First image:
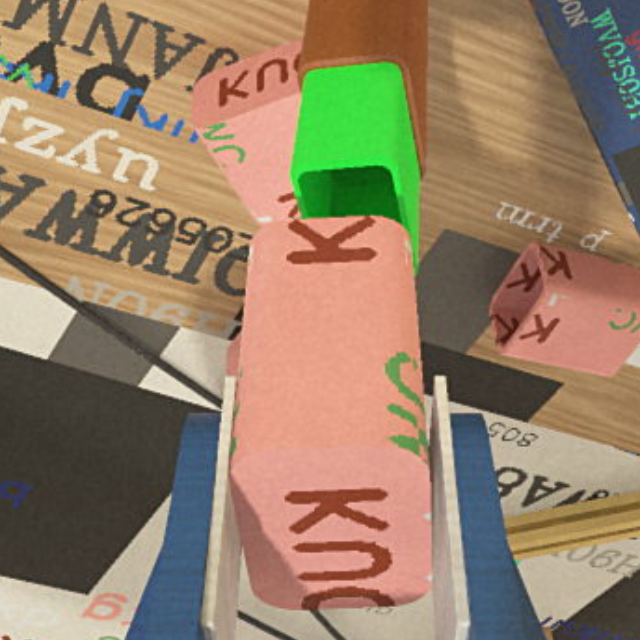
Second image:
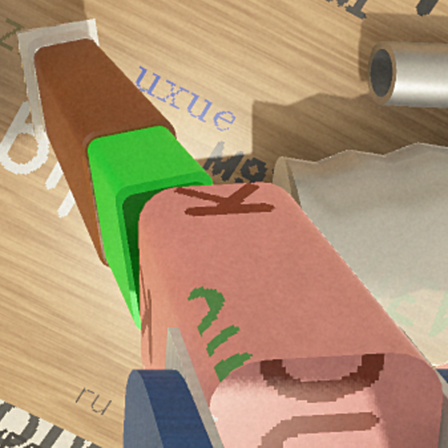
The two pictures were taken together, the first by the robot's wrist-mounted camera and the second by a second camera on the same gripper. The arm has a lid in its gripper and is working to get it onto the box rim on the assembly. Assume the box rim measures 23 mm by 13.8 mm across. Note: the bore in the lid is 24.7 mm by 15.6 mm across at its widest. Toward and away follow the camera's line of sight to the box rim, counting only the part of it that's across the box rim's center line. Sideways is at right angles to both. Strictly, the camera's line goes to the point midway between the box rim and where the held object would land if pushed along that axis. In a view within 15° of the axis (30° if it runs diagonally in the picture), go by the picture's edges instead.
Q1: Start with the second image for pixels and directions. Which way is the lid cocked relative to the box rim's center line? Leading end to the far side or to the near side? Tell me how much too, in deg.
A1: 0°
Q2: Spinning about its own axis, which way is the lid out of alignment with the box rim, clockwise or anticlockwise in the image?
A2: It's out clockwise.
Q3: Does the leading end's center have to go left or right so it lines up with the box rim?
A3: left
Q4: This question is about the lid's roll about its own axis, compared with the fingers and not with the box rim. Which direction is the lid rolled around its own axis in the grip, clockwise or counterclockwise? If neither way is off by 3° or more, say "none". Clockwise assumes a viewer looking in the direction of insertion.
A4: counterclockwise
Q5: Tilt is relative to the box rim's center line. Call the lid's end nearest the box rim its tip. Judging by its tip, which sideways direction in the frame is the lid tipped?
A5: Right
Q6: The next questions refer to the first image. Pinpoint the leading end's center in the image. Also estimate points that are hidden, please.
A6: (335, 301)
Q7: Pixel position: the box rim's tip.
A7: (355, 224)
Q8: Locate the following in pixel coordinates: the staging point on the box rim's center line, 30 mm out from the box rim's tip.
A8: (340, 419)
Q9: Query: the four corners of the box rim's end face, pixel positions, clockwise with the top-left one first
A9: (286, 164), (395, 154), (419, 279), (320, 286)
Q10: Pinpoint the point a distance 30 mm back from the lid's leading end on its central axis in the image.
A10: (335, 518)
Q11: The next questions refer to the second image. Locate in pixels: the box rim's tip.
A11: (173, 253)
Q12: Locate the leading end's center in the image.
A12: (216, 286)
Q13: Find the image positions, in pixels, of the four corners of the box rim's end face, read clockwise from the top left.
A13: (113, 188), (211, 168), (229, 314), (136, 334)
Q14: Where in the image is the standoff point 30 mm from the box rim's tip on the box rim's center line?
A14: (260, 394)
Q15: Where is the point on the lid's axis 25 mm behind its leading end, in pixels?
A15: (290, 437)
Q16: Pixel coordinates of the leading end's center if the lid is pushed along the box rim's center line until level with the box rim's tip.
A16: (186, 242)
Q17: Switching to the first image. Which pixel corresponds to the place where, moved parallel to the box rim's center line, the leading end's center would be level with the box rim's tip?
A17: (341, 232)
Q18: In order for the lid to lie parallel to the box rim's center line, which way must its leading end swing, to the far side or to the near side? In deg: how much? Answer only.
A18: near side, 3°
